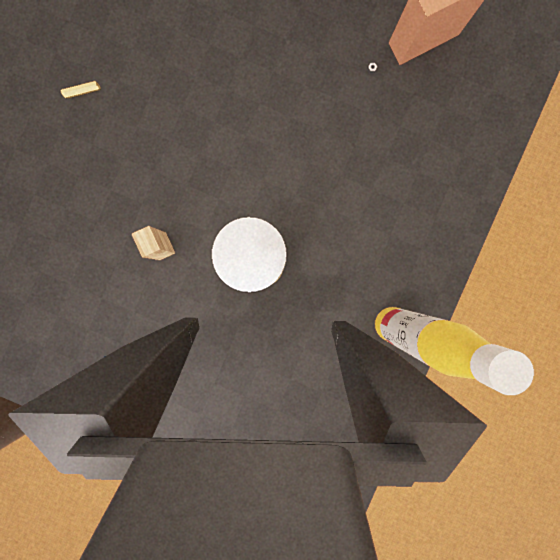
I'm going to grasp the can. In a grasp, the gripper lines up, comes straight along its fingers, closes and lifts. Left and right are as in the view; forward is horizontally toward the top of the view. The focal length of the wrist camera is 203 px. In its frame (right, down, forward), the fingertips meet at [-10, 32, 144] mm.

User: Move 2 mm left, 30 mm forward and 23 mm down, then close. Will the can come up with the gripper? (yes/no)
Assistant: no
